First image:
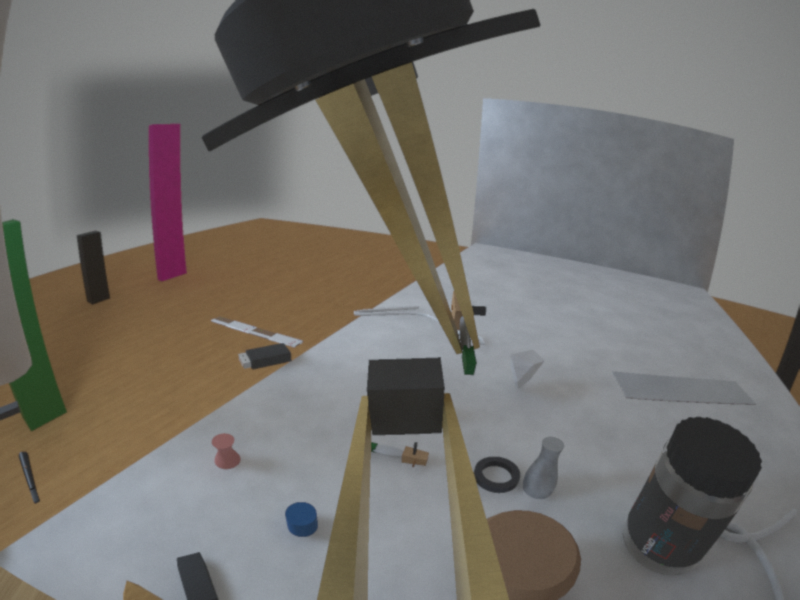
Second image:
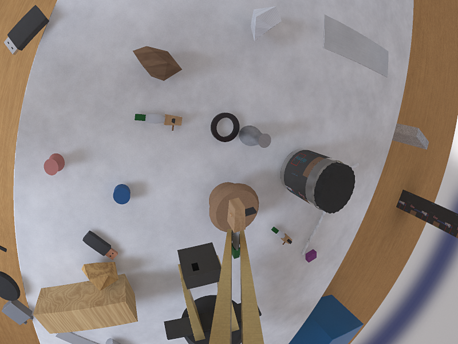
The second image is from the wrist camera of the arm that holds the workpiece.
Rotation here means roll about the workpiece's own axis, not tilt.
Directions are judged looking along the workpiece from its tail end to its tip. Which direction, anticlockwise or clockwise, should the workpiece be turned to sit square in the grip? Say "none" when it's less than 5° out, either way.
clockwise
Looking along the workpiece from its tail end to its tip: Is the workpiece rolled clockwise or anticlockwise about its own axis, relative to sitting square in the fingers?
anticlockwise
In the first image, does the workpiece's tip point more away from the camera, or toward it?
toward
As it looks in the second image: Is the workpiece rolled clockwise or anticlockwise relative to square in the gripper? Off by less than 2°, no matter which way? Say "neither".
anticlockwise
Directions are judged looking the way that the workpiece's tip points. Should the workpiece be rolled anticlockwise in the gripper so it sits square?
no
